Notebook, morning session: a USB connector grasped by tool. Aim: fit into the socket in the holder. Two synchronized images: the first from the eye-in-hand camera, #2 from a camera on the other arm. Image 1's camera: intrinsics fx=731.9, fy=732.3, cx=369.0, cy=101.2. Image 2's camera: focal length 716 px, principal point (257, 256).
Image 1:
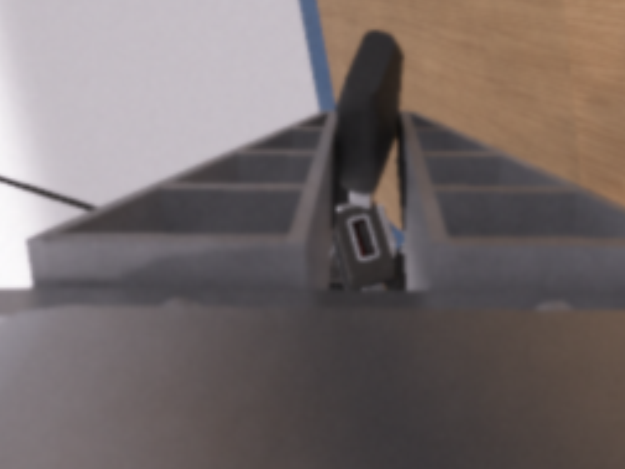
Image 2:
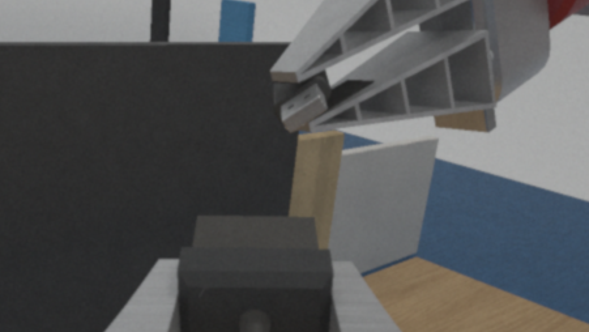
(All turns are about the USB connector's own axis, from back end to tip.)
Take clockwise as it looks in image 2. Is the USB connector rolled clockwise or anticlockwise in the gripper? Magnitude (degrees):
19° anticlockwise

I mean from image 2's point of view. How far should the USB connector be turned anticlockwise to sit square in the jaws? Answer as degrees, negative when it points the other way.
-19

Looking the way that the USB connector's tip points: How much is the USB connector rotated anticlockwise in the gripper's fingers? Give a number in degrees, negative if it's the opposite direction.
-19

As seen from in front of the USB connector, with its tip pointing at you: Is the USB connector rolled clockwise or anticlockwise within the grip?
anticlockwise
